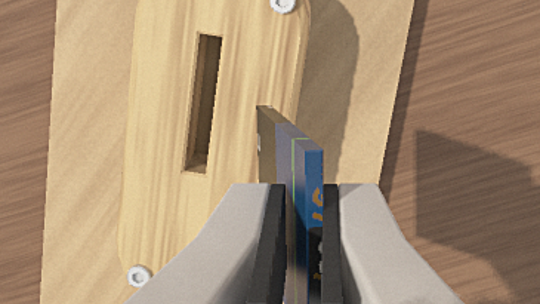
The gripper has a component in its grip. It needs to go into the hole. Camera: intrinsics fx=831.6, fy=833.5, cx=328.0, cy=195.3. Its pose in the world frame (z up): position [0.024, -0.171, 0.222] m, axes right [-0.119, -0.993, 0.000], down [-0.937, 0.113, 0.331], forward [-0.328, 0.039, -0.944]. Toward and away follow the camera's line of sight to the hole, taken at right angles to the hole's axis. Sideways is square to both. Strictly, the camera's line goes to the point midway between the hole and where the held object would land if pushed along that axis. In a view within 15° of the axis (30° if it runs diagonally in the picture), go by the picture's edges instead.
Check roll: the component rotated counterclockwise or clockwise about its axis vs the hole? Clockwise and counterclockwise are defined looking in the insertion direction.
counterclockwise
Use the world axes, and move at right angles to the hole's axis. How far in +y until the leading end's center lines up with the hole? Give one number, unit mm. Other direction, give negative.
12.9
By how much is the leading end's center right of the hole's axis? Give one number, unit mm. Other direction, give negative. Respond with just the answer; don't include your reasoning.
14.4
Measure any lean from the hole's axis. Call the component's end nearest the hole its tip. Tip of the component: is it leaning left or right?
Left.
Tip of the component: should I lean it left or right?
Right.
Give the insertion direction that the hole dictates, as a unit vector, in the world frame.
[0.00, 0.00, -1.00]
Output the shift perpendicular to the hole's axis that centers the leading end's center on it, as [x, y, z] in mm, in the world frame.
[6.5, 12.9, 0.0]
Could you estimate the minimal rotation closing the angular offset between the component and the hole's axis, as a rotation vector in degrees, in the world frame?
[-15, -2, 0]
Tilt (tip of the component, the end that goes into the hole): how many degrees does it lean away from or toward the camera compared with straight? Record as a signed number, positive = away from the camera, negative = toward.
9°
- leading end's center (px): (265, 184)
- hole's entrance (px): (202, 106)
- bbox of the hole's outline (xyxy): [183, 33, 222, 175]
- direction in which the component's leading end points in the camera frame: [-0.25, -0.26, 0.93]
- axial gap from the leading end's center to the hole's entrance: 30.2 mm
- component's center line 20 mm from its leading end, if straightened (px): (254, 234)
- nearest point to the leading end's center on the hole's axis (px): (173, 153)
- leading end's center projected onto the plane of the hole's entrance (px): (277, 132)
